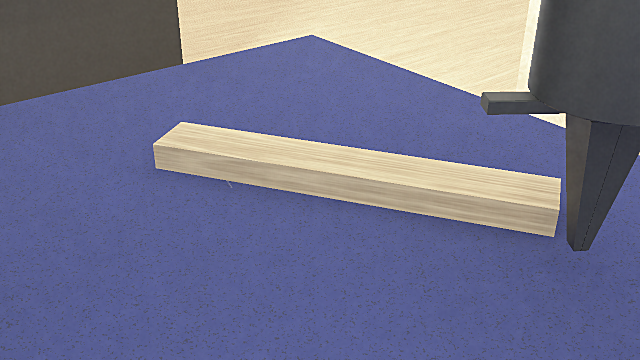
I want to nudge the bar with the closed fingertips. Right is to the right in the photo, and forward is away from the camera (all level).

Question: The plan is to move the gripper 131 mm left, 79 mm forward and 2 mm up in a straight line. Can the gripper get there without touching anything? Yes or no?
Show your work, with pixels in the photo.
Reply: Path of the gripper's tip: (577, 247) to (292, 161)
Height above the table: 7 mm to 9 mm
After 46 mm, a finger hits the bar at (486, 198).
Answer: No
